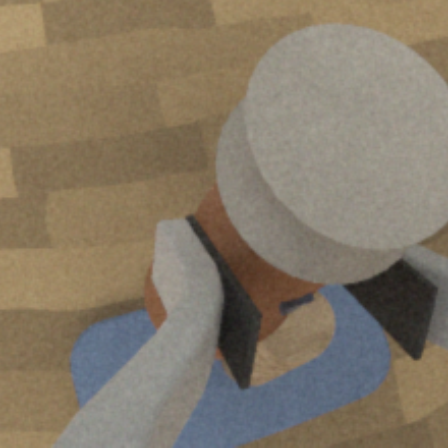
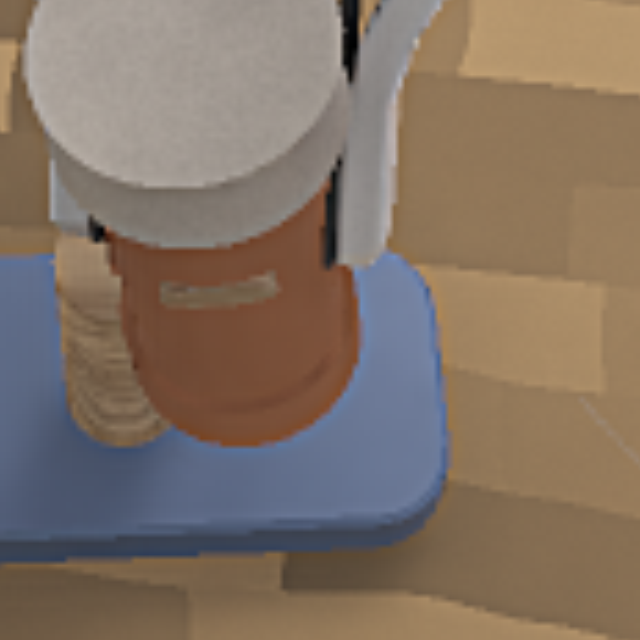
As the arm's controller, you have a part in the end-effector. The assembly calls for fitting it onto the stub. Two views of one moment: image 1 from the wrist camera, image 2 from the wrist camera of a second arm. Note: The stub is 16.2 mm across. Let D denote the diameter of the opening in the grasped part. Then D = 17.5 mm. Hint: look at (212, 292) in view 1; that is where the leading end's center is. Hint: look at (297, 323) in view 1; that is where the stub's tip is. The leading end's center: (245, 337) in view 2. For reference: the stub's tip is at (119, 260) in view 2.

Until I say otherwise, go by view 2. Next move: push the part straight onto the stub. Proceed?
No. Swing the part's rear end 6° to the right, pivoting on its leading end. Shift the part 15.3 mm to the left and 11.2 mm further from the camera. Then push it straight on.
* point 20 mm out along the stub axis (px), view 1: (329, 300)
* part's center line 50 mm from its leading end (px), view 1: (310, 190)
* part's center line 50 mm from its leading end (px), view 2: (202, 134)
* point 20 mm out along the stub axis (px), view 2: (115, 181)
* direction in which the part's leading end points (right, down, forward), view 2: [0.08, 0.60, 0.80]
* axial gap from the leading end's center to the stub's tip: 2.0 mm
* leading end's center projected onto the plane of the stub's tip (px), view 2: (245, 344)
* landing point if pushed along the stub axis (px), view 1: (210, 294)
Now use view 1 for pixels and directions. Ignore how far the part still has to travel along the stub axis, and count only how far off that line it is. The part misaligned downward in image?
No
